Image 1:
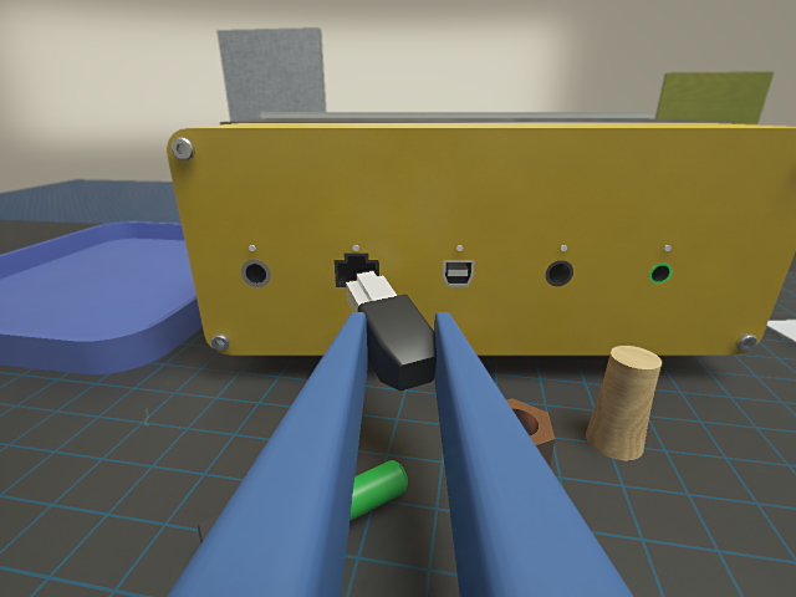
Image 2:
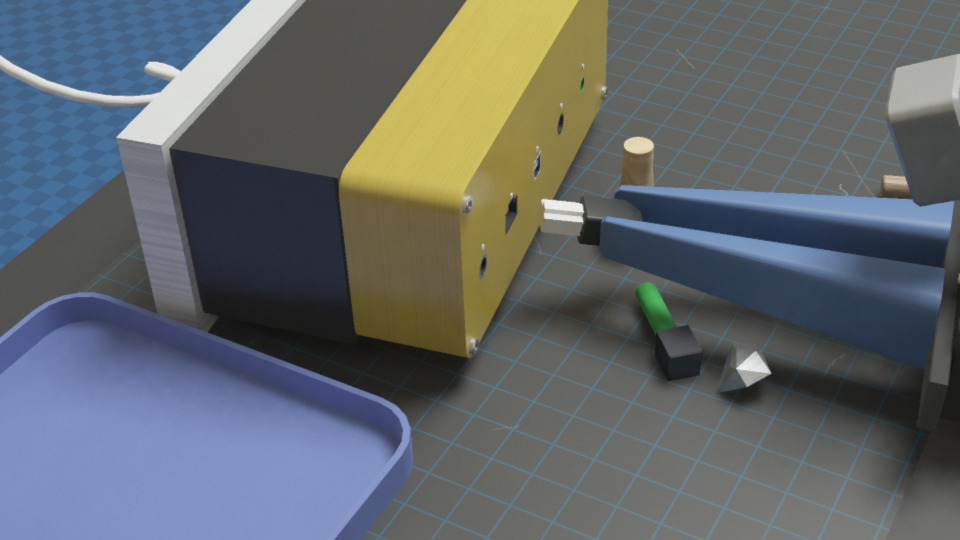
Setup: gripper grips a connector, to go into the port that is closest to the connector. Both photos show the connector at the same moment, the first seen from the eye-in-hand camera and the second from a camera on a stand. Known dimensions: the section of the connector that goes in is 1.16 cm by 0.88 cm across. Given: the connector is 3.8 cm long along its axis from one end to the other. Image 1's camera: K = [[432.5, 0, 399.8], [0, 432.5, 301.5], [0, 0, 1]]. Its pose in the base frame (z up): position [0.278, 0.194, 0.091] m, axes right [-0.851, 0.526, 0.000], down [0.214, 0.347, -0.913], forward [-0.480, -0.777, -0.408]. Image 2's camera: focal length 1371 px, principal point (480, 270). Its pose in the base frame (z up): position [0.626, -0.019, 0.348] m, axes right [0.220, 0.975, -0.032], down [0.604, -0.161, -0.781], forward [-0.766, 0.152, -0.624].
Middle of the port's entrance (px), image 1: (357, 273)
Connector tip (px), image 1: (364, 287)
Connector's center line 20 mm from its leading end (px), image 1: (389, 327)
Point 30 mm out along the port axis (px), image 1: (346, 313)
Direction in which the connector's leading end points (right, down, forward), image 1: [-0.39, -0.56, 0.73]
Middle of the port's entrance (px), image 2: (511, 214)
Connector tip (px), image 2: (541, 215)
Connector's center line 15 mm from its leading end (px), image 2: (579, 219)
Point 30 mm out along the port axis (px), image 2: (588, 228)
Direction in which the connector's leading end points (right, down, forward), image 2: [-0.98, -0.10, -0.17]
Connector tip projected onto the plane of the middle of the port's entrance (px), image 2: (514, 210)
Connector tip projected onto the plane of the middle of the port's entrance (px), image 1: (367, 275)
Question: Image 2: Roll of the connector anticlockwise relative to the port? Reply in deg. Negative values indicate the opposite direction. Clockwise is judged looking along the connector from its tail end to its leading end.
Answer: 0
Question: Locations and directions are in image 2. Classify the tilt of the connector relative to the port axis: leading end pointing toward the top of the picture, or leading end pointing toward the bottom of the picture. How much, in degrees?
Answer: 4° down
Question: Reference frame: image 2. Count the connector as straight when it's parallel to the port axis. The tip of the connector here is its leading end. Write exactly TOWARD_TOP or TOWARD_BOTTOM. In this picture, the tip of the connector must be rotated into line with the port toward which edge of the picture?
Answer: TOWARD_TOP
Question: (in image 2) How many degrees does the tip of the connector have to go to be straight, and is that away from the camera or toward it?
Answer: 26°, away from the camera
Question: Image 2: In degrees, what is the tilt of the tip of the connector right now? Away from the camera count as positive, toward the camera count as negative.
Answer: -26°
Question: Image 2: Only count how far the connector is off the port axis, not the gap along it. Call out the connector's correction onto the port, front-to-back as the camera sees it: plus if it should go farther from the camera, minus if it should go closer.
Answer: -3 mm
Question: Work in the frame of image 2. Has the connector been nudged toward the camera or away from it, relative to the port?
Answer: Away from it
